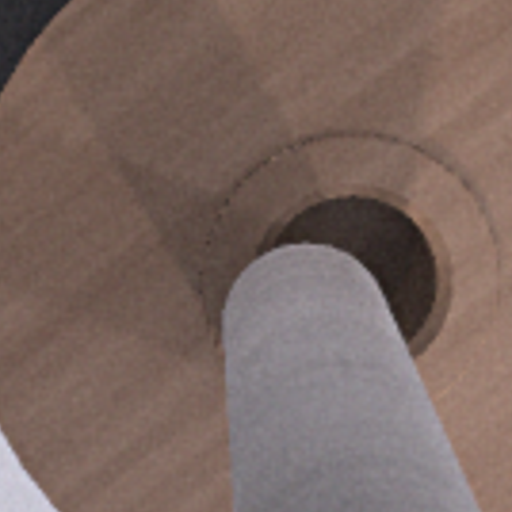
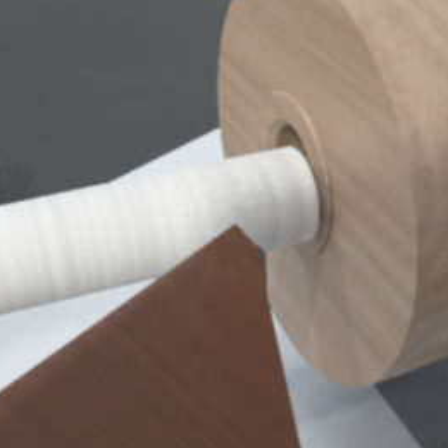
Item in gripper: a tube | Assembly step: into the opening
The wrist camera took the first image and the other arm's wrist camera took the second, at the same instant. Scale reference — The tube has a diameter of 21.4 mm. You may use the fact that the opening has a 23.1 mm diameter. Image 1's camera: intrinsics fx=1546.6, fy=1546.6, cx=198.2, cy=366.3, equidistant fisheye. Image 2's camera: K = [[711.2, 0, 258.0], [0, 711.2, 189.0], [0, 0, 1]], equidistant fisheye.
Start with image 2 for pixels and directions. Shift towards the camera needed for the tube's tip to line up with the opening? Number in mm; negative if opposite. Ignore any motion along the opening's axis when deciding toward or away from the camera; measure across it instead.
-6.4
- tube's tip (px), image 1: (305, 323)
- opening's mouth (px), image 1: (352, 285)
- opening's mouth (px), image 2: (288, 175)
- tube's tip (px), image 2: (297, 193)
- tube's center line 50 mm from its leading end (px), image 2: (75, 243)
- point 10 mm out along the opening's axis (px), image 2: (248, 183)
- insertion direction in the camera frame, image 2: [0.92, -0.20, 0.34]
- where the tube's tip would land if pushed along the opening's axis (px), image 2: (303, 192)
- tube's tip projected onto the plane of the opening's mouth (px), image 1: (304, 320)
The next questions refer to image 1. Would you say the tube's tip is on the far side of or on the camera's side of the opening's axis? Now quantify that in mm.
far side, 2.6 mm
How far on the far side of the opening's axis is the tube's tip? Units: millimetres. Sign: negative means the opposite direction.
+2.6
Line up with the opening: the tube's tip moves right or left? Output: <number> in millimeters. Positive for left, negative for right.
-7.4
